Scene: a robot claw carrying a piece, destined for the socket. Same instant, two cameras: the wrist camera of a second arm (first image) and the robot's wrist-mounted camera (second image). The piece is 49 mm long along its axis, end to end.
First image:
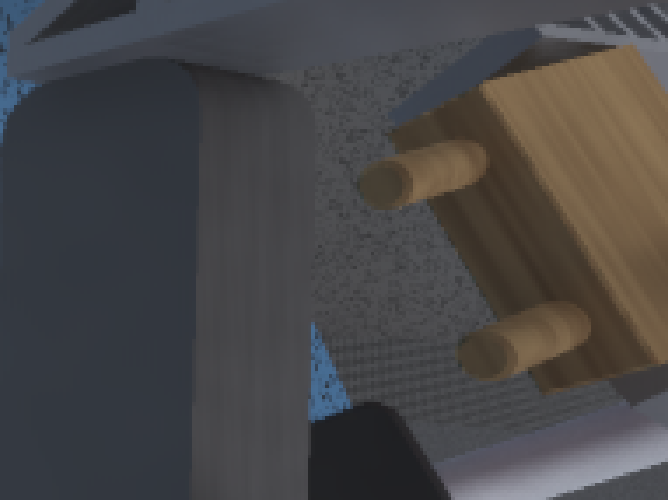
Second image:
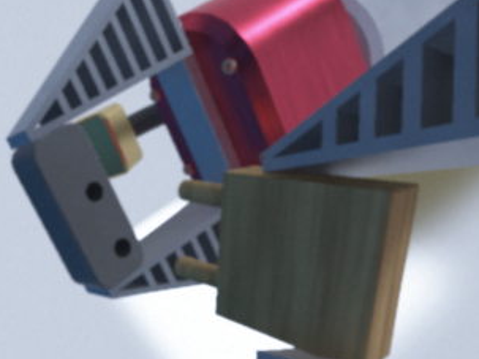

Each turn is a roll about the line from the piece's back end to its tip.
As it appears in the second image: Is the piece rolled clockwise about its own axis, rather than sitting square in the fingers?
No

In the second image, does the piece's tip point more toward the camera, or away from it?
Away

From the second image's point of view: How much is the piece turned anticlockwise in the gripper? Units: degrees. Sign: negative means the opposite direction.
14
